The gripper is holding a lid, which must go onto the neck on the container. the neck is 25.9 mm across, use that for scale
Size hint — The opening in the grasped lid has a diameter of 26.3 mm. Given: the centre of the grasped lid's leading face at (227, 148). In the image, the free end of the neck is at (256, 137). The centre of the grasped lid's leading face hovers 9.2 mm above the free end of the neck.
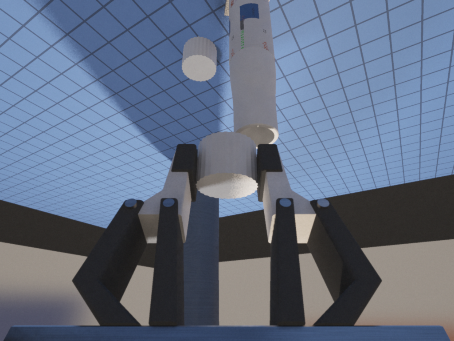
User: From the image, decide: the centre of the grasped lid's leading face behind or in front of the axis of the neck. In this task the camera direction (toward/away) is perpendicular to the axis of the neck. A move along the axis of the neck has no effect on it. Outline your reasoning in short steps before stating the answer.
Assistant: Leading end at (227, 148), neck at (256, 137)
Gap along the axis ≈ 9.2 mm
Pushed straight on, it lands at (227, 134)
Its miss has a component of 4.0 px toward the viewer
Scale that way ≈ 0.97 px/mm
Offset = 4.0 / 0.97 = 4.1 mm
Final answer: In front

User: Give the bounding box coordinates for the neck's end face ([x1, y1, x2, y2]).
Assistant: [234, 124, 277, 148]

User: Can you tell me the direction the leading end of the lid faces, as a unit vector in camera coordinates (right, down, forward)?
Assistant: [0.01, -0.88, 0.47]

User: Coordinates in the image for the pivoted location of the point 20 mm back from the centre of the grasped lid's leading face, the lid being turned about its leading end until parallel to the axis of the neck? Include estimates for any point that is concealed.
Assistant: (227, 181)
